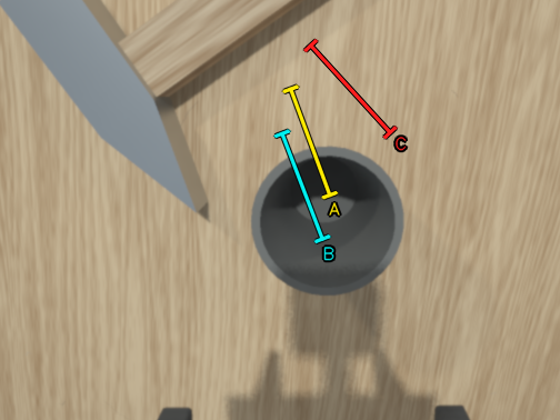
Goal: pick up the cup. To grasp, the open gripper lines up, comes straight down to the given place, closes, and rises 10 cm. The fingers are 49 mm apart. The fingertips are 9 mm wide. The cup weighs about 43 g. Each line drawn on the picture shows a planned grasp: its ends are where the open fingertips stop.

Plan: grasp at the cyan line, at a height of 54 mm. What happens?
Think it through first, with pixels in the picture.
Open fingertips: (282, 133) and (322, 238)
Way in: clear.
The fingers overlap it by 27 mm from their tips.
Width at the pads: 7 mm
Once gripped, the pads press on it about 5° from head-on.
Weight: about 43 g
Center of mass: (325, 203), 27 mm horizontally from the middle of where it's gripped
The pads can hold that.
Answer: It's held firmly, and lifts cleanly.
